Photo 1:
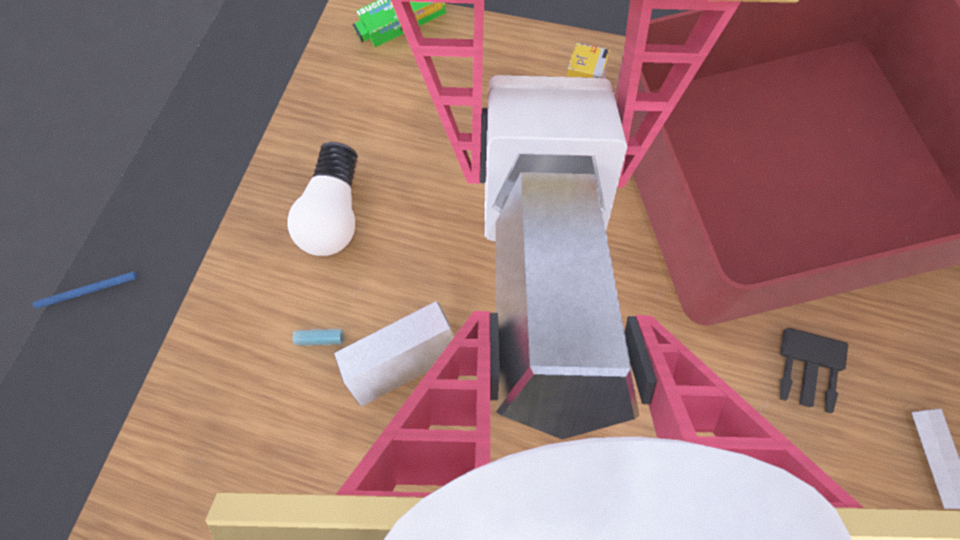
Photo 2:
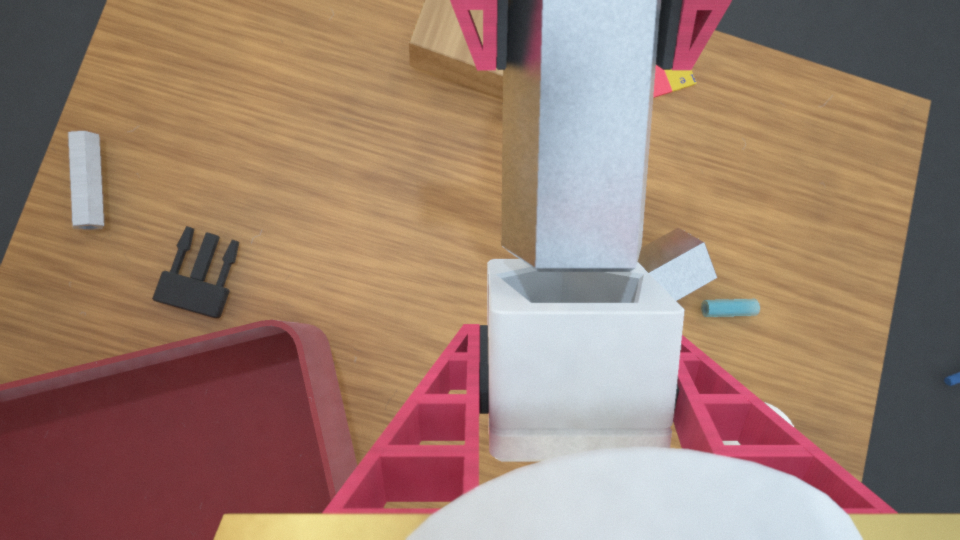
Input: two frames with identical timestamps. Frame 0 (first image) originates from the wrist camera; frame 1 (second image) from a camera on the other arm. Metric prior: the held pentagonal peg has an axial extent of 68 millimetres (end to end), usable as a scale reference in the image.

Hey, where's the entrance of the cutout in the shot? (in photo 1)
[550, 195]

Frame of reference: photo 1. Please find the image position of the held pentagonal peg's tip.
[551, 208]

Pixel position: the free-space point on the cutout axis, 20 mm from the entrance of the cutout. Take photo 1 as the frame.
[555, 239]

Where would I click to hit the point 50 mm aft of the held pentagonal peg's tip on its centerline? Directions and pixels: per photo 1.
[564, 342]

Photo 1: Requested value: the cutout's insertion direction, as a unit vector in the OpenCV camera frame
[0.02, -0.74, 0.67]

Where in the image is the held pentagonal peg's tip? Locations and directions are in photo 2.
[574, 255]

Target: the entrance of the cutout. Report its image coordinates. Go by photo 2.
[573, 281]

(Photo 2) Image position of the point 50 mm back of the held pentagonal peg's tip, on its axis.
[585, 29]

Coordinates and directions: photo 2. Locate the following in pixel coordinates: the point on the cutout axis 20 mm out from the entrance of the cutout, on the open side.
[577, 198]

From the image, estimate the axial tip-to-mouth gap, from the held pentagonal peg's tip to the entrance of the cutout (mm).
6 mm

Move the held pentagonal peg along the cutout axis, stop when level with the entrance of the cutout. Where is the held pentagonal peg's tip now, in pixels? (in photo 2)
[573, 281]

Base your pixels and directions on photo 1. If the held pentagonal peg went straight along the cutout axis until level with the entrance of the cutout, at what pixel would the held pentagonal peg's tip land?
[550, 195]

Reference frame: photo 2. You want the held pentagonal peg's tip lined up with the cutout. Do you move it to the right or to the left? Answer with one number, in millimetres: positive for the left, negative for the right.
0

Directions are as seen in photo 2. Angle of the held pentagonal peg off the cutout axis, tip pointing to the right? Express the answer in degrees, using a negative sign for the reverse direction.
0
